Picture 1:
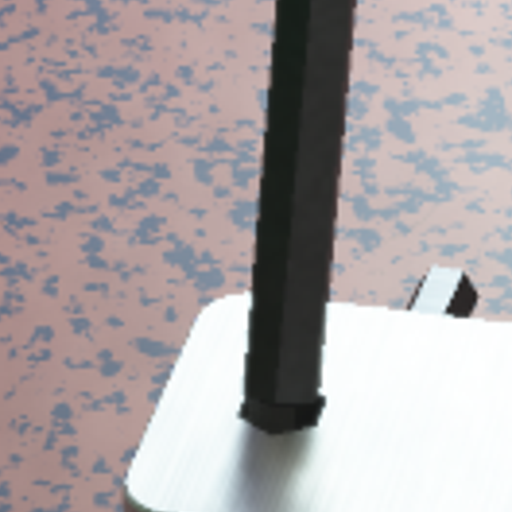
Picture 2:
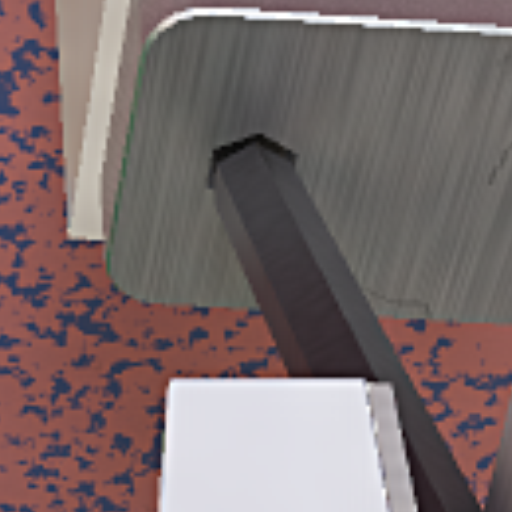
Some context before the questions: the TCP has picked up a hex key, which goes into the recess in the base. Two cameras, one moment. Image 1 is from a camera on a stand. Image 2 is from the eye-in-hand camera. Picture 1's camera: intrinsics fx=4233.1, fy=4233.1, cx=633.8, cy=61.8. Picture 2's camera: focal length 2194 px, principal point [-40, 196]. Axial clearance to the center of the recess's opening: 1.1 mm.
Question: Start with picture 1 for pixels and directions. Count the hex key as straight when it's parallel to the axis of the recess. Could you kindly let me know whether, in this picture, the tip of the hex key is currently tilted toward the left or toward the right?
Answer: The tip is tilted toward the left.
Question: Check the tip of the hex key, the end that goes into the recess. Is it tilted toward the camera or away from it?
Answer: Toward the camera
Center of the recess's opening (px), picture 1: [282, 407]
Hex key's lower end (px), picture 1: [280, 396]
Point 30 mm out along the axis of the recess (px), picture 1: [273, 73]
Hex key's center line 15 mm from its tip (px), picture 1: [298, 205]
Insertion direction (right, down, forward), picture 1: [-0.02, 0.84, 0.54]
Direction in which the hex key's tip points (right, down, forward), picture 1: [-0.10, 0.97, 0.22]
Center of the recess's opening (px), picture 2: [251, 170]
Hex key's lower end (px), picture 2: [251, 181]
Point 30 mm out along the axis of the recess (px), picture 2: [298, 477]
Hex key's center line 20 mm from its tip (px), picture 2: [305, 291]
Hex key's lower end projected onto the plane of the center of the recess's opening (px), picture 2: [250, 171]
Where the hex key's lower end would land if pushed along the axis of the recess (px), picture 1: [281, 408]
